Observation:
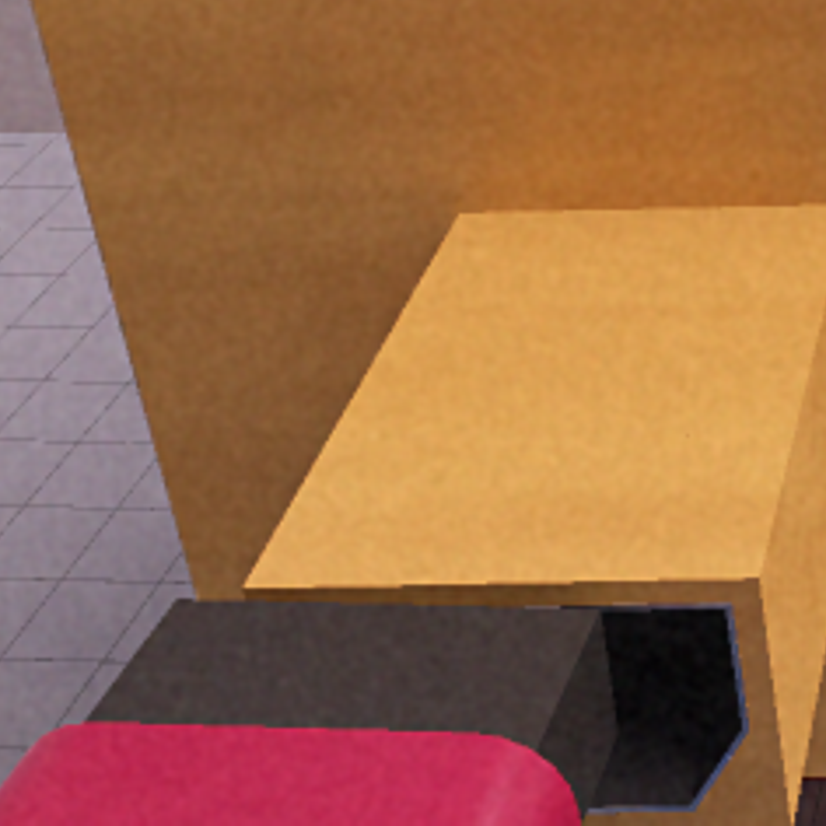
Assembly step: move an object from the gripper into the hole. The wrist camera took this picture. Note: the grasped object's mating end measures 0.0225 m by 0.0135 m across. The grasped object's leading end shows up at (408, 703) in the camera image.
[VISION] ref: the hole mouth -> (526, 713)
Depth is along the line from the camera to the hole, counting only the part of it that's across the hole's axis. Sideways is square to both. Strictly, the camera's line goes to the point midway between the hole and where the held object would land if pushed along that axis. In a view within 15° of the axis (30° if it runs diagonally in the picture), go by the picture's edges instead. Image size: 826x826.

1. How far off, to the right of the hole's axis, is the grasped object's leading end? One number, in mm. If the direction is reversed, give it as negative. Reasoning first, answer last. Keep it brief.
Leading end at (408, 703), hole at (526, 713)
Gap along the axis ≈ 1.1 mm
Pushed straight in, it lands at (416, 686)
Its miss has a component of 112.3 px to the left
Scale that way ≈ 18.93 px/mm
Offset = 112.3 / 18.93 = 5.9 mm
Final answer: -5.9
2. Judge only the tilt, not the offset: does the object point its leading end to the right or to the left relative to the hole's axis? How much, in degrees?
4 degrees right
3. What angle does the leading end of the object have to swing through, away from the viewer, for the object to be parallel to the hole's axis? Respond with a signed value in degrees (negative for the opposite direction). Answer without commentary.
-1
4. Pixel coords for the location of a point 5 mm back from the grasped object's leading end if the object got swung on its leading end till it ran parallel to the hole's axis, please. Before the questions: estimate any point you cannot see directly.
(374, 782)
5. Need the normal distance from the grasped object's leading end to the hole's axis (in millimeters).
6.0
